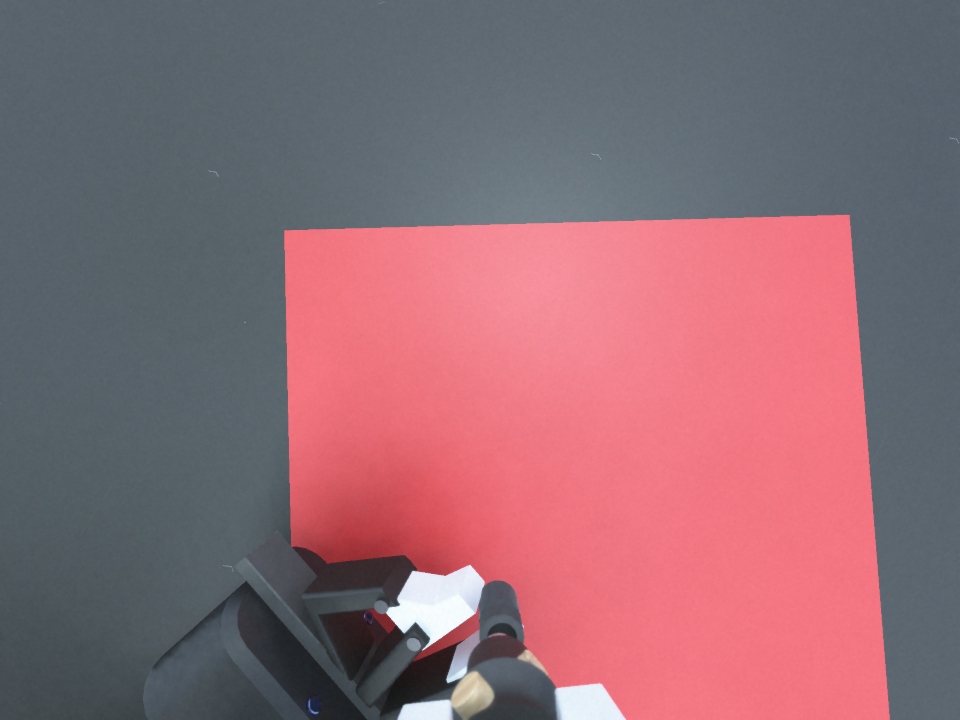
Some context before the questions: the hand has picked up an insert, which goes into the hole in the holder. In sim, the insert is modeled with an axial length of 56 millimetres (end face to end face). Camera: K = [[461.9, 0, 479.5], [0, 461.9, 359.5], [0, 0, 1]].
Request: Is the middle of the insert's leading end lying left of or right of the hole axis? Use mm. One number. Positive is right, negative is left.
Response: -1.1

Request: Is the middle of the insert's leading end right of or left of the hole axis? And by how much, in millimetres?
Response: Left, 1.1 mm

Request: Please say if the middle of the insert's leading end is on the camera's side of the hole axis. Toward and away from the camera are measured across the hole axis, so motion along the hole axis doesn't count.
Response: Yes

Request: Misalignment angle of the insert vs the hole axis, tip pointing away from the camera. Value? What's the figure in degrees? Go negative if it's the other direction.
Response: 0.0
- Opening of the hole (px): [502, 638]
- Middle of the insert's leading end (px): [498, 651]
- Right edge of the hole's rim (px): [517, 636]
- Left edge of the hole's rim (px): [487, 639]
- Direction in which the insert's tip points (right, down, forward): [-0.01, 0.04, 1.00]
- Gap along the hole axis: 27.5 mm
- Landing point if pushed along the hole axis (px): [493, 592]
